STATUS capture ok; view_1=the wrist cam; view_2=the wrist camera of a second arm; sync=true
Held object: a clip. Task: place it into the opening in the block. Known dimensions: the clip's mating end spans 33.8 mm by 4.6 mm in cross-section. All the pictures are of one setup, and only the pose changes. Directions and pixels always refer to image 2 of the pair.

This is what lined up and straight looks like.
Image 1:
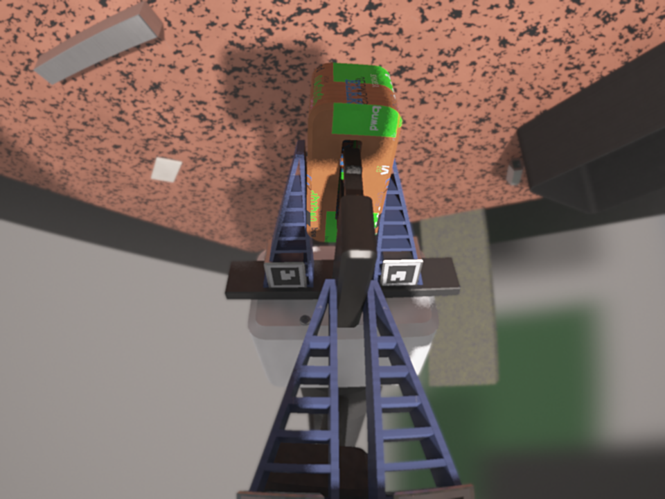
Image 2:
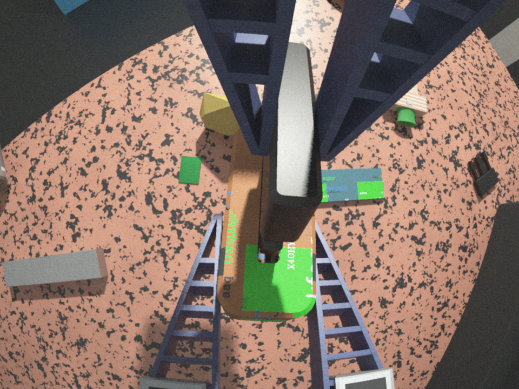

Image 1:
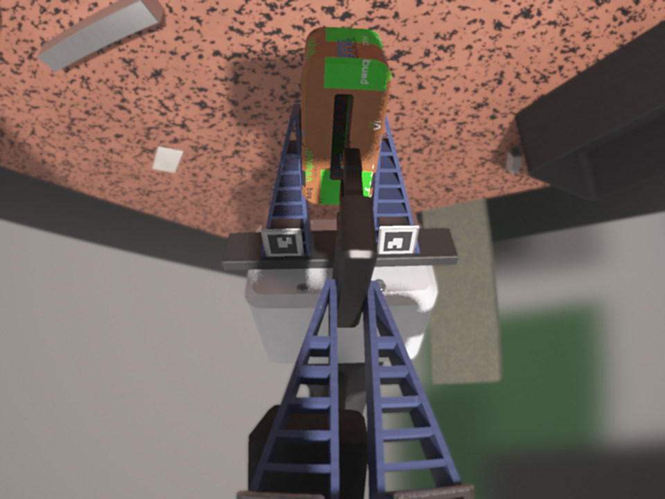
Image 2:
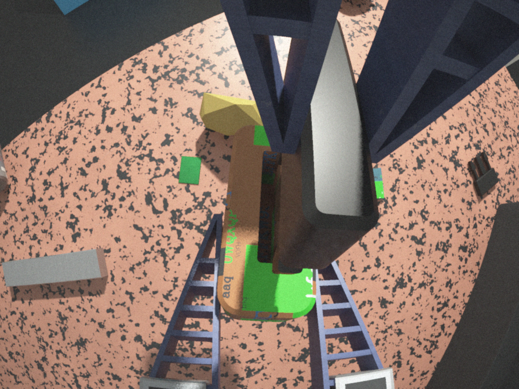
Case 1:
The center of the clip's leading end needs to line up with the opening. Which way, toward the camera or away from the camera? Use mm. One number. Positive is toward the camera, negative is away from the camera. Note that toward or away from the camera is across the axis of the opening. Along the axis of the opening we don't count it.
-6.9
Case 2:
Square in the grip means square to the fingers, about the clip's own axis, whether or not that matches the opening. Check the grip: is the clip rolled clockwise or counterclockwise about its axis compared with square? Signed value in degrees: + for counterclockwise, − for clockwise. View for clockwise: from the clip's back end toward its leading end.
0
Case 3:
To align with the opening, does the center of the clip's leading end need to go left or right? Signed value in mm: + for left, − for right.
4.0
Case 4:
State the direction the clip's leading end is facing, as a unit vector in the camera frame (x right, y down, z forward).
[-0.08, 0.45, 0.89]

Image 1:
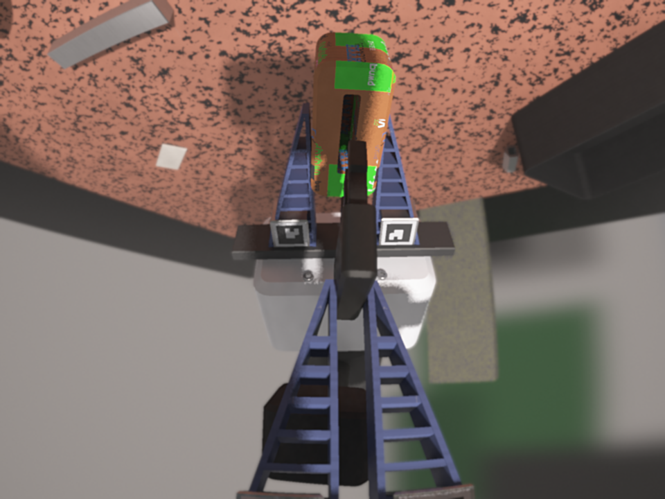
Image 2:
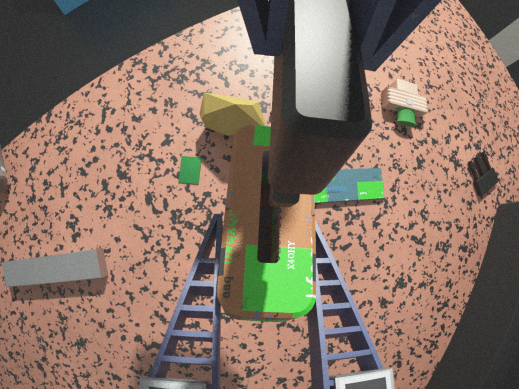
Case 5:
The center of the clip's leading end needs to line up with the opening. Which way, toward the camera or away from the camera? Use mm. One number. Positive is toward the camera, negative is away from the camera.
4.1
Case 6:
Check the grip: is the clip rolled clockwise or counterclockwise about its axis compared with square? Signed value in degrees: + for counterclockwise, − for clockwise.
0
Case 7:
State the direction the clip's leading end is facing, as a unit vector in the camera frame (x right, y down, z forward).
[-0.04, 0.28, 0.96]

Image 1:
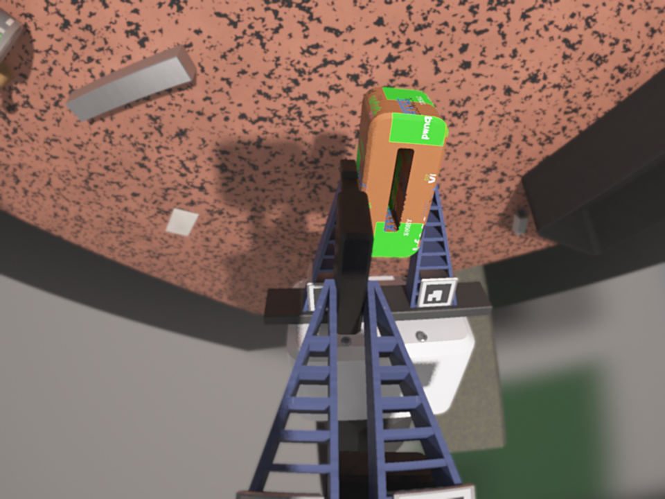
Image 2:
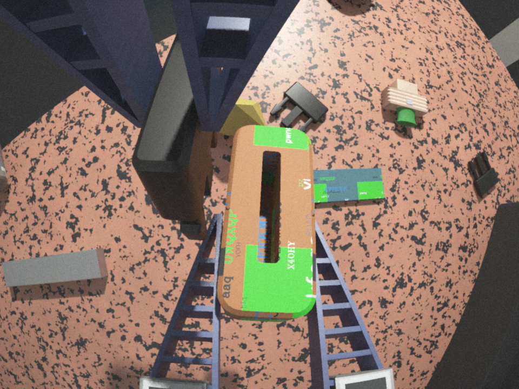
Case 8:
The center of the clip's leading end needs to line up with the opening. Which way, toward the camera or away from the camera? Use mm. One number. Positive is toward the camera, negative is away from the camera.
1.7
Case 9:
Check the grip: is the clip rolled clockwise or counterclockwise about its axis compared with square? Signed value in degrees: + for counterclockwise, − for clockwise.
1
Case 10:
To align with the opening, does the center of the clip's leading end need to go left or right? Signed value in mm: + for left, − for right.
-18.1
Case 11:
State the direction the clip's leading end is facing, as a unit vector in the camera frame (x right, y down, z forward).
[-0.08, 0.45, 0.89]

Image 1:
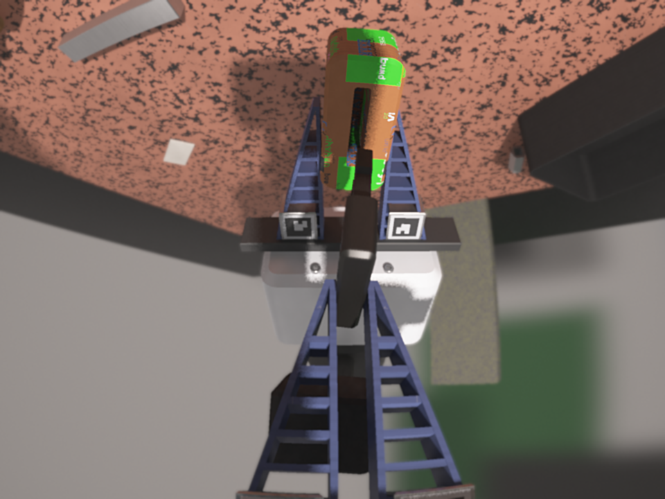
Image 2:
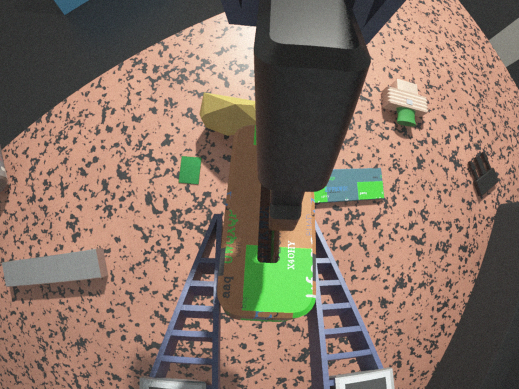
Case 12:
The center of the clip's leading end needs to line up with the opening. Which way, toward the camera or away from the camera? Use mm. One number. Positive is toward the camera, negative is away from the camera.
-2.6
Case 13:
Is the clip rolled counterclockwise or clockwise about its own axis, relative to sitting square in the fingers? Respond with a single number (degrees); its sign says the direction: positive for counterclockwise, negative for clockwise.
0
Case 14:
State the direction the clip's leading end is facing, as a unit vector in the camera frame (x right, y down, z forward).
[0.01, 0.46, 0.89]
